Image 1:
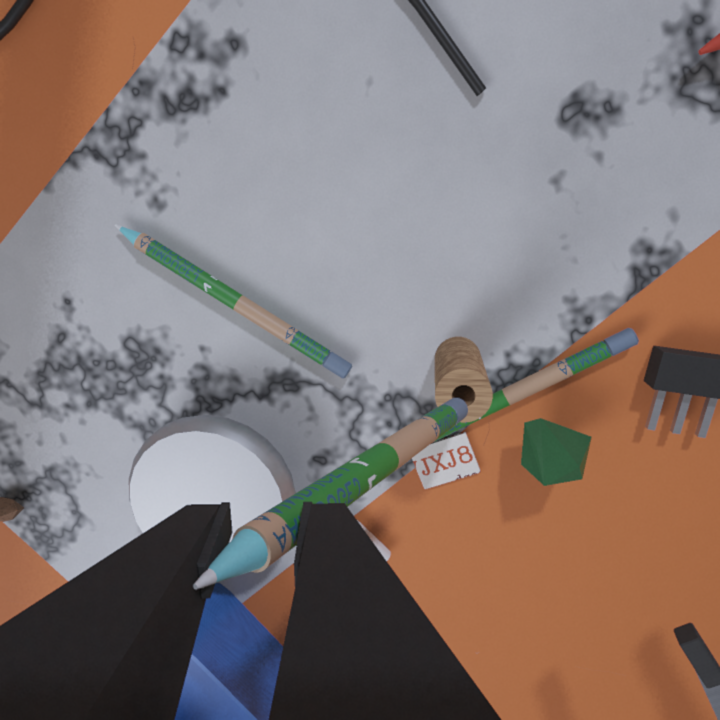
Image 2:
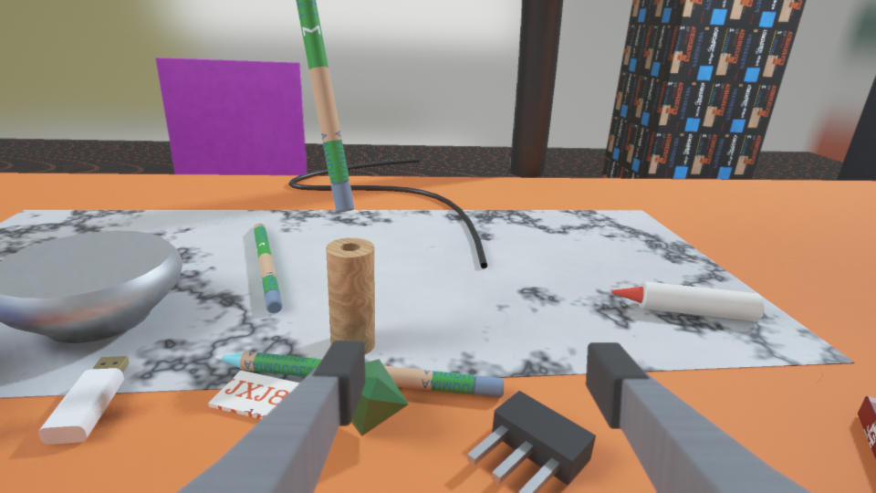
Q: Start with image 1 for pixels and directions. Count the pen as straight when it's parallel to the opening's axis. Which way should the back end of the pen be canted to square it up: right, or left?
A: It should be canted right.
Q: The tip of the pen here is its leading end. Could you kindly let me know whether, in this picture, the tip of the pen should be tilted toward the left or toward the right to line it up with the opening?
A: The tip should be tilted toward the left.
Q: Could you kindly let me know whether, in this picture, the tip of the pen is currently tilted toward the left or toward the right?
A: The tip is tilted toward the right.
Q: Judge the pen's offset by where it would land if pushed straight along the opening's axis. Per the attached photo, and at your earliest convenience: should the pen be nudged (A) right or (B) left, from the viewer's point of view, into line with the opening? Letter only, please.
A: A
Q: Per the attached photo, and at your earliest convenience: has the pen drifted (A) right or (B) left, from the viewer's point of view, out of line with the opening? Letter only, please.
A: B
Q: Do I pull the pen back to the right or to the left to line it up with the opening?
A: right
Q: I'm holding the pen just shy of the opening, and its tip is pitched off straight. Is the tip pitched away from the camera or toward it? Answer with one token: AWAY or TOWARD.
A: AWAY
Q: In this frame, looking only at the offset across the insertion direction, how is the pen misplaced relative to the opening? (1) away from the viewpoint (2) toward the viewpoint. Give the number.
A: 2
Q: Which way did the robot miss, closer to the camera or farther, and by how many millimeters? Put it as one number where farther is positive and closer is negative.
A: -1.4 mm
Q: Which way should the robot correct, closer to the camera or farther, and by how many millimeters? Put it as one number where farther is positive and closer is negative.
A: +1.4 mm
